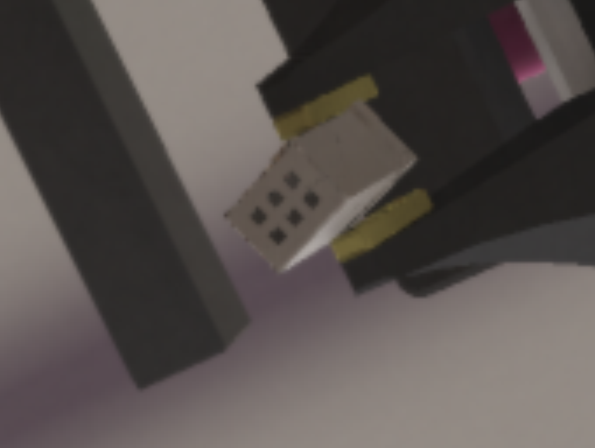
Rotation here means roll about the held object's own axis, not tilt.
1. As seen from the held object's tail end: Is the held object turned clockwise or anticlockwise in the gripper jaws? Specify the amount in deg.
20.5 degrees clockwise
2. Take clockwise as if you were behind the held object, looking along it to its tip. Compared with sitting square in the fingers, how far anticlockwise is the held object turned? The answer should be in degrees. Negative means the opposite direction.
-20.5
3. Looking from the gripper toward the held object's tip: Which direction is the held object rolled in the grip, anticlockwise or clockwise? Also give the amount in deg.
20.5 degrees clockwise
